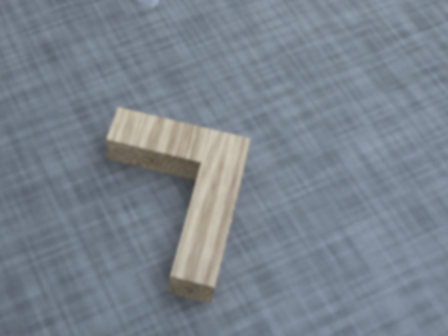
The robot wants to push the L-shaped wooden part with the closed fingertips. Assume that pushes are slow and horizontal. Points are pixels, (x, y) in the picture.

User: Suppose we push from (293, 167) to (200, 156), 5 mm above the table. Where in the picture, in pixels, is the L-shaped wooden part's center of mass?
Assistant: (190, 186)

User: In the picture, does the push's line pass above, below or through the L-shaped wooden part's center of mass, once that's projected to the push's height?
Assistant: Above it

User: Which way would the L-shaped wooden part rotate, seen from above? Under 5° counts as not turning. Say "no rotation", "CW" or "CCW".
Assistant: CCW
